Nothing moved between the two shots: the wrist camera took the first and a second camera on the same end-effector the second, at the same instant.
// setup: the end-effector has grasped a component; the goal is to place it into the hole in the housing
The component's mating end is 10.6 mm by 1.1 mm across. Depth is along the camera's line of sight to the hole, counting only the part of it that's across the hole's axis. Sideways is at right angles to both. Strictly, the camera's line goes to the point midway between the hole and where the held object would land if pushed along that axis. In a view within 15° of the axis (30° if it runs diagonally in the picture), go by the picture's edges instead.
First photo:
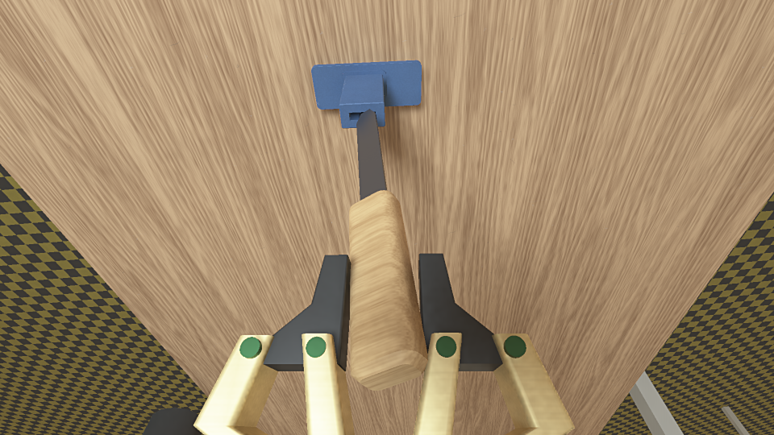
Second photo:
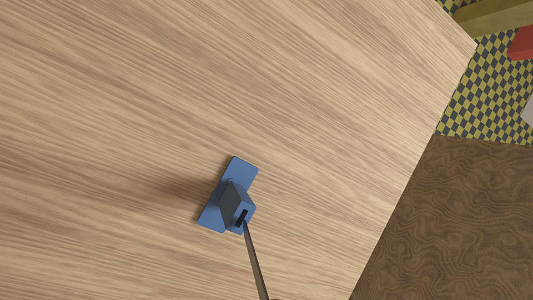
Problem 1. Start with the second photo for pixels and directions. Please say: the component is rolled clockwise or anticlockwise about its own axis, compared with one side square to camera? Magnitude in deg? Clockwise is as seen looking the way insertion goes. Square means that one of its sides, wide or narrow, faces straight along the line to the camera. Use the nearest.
clockwise, 15 degrees
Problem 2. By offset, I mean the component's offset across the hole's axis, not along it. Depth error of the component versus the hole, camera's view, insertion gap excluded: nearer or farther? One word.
farther
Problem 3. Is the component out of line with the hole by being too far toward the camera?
No
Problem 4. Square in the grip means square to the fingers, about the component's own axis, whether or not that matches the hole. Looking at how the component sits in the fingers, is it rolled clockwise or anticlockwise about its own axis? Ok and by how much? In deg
anticlockwise, 28 degrees
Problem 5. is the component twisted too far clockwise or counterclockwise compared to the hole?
counterclockwise
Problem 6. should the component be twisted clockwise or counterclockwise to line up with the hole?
clockwise
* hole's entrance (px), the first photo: (362, 115)
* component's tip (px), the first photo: (365, 111)
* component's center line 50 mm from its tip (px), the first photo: (370, 167)
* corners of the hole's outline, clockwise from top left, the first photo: (348, 112), (375, 111), (376, 119), (349, 120)
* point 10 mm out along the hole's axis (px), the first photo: (361, 124)
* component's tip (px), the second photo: (243, 222)
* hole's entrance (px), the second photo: (241, 218)
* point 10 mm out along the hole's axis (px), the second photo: (244, 225)
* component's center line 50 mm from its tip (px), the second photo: (257, 273)
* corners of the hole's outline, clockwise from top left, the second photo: (243, 208), (248, 210), (239, 228), (234, 226)
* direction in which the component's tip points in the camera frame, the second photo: [-0.23, -0.20, 0.95]
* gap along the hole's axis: 1 mm
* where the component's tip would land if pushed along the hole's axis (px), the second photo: (243, 221)
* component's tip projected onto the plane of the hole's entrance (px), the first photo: (365, 111)
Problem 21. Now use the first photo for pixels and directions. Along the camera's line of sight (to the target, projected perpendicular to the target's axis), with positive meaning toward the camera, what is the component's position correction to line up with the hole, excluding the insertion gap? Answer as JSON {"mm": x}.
{"mm": -3}
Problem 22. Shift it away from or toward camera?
Away
